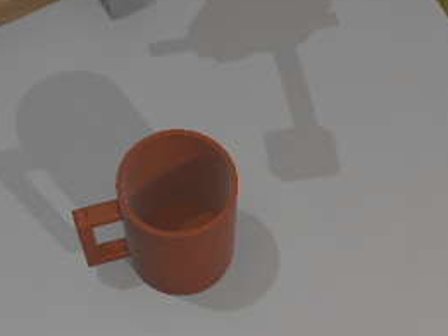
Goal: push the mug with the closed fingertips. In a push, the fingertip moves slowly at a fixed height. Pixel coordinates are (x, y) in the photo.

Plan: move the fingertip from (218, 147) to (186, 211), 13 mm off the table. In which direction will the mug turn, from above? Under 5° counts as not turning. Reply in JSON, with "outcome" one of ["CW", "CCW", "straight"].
{"outcome": "straight"}
